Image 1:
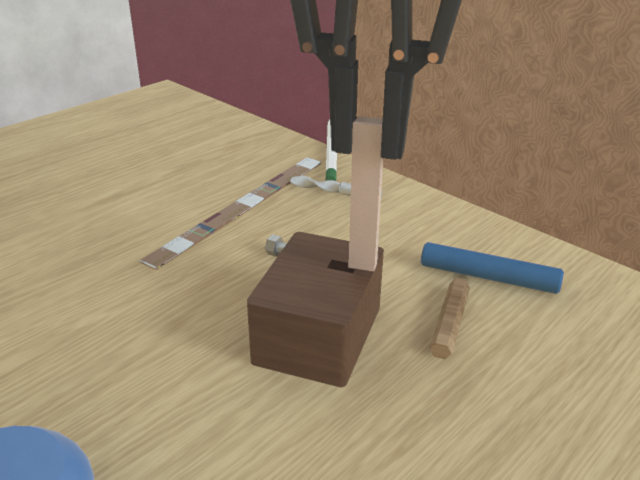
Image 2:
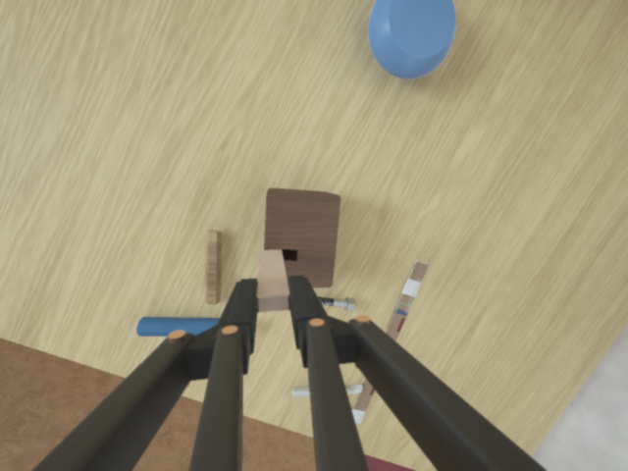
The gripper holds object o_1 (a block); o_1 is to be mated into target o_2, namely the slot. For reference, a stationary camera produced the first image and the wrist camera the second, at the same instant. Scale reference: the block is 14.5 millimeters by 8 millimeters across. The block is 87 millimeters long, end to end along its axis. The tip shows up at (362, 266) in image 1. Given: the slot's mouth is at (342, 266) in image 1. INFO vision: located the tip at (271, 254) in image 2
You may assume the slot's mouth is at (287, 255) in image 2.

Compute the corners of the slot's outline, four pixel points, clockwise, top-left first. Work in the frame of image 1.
(331, 259), (357, 264), (353, 273), (326, 268)
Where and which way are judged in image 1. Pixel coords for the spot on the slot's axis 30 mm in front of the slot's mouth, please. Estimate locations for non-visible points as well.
(343, 220)
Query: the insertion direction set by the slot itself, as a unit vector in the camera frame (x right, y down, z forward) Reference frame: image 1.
[-0.01, 0.84, 0.54]
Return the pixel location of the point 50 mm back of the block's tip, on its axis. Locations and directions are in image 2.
(272, 276)
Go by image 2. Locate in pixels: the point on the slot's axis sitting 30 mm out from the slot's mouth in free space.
(290, 267)
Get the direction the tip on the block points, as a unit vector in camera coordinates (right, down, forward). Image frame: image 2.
[-0.16, -0.18, 0.97]
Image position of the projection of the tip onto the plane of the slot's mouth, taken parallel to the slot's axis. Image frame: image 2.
(271, 253)
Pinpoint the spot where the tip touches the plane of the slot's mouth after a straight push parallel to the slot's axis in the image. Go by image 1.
(362, 271)
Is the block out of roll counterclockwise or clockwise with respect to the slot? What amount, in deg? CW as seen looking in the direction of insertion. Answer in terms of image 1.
counterclockwise, 5°
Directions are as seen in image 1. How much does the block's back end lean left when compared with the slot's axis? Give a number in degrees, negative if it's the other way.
0
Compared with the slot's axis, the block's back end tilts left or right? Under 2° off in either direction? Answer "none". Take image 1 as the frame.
none
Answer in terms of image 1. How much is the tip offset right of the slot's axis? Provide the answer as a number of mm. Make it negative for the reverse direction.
11.4
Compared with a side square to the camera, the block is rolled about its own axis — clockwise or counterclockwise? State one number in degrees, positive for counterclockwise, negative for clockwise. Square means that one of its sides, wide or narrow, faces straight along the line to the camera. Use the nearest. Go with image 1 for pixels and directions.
-10
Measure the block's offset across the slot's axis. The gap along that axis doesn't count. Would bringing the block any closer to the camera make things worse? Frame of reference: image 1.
Yes
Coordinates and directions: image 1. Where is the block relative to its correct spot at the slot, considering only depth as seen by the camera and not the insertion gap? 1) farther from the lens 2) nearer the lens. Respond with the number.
2
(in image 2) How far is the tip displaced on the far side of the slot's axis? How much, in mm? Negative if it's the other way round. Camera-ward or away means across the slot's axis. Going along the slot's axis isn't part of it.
-2.9
